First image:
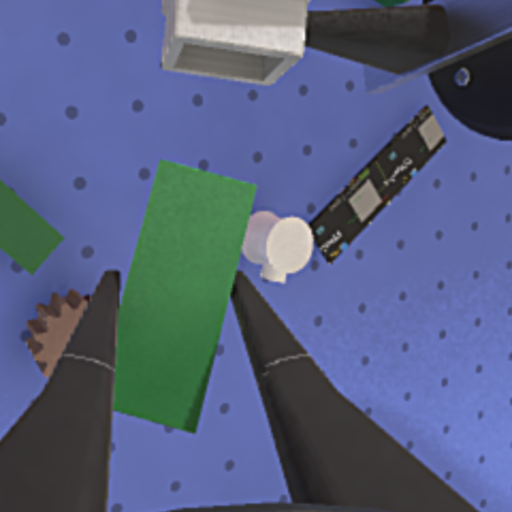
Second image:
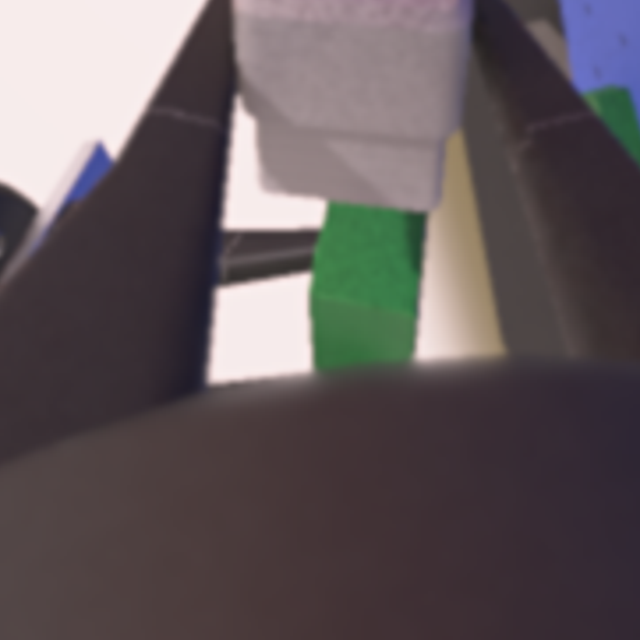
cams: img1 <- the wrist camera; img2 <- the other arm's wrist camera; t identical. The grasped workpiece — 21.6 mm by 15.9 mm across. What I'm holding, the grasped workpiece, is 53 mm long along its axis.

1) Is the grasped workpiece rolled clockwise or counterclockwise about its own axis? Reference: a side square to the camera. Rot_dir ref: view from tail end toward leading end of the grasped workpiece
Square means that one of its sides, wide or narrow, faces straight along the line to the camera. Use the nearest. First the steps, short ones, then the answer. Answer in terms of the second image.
Across its leading end, its midline runs from [321, 223] to [425, 243]
Square to the camera, that would run from [320, 230] to [425, 236]
So it's rolled about 8° counterclockwise
Final answer: Counterclockwise

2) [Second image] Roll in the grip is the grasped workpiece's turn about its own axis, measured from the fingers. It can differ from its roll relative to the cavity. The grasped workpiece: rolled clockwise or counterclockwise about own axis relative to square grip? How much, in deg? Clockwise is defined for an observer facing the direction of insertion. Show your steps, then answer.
Across its leading end, its midline runs from [321, 223] to [425, 243]
Square in the fingers, that would run from [321, 223] to [425, 243]
So it's rolled about 0°
Final answer: 0°

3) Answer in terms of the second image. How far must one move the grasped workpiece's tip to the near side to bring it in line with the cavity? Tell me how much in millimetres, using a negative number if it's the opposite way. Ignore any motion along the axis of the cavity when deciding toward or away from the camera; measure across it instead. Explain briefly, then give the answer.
The second image: leading end at [372, 233], cavity at [356, 116]
The first image: leading end at [204, 176], cavity at [226, 63]
Let g be the gap along the axis, d the offset away from the second image's camera, and s the offset to the right in the second image
s ≈ 2.8 mm
In the second image it looks 16.9 mm out along the axis: 0.68 g - 0.73 d + 0.01 s = 16.9
In the first image it looks -2.2 mm across the axis (right is positive): -0.97 d - 0.25 s = -2.2
Solving: g = 26.5 mm, d = 1.5 mm
Final answer: 1.5

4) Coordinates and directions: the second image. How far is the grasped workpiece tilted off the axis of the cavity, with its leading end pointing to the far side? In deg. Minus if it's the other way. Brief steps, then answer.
Leading end at [372, 233]
30 mm back along its center line: [370, 323]
If it were straight, that would be at [368, 349]
The difference has a component of 24.5 px to the far side
At about 5.74 px/mm, that's 24.5 / 5.74 = 4.3 mm
Its tail end leans asin(4.3 / 30) = 8° that way, so its leading end points to the near side
Final answer: -8

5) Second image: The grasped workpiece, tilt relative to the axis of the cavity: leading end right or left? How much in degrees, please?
1° left

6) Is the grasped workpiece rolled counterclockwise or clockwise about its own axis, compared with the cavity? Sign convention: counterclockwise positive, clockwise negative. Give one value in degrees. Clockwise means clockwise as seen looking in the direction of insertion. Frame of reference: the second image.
4

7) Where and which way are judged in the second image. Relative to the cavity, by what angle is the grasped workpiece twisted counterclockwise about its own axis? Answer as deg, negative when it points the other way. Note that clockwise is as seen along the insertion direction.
4
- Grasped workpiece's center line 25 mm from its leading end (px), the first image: [176, 283]
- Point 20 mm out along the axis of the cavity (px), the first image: [216, 148]
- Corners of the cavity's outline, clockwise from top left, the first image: [184, 43], [285, 58], [262, 81], [173, 67]
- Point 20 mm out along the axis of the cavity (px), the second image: [354, 212]
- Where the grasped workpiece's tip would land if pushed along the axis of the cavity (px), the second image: [377, 109]
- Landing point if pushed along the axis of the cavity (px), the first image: [216, 66]
